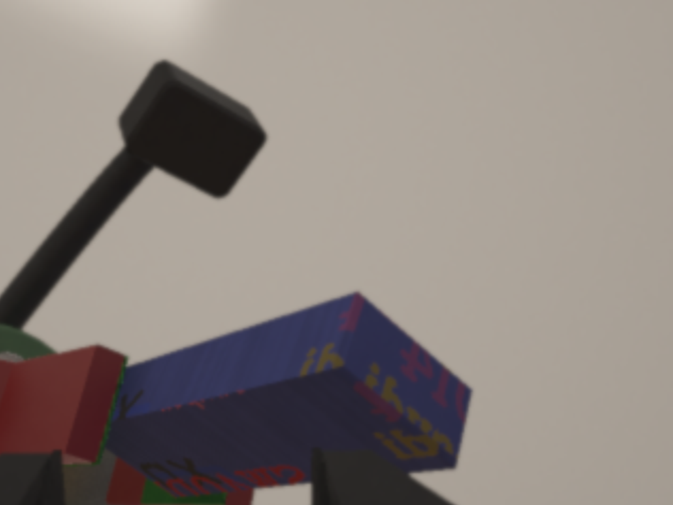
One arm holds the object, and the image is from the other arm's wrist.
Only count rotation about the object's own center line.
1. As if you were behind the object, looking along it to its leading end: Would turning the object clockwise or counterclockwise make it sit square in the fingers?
clockwise
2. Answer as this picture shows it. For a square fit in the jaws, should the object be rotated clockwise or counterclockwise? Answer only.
counterclockwise
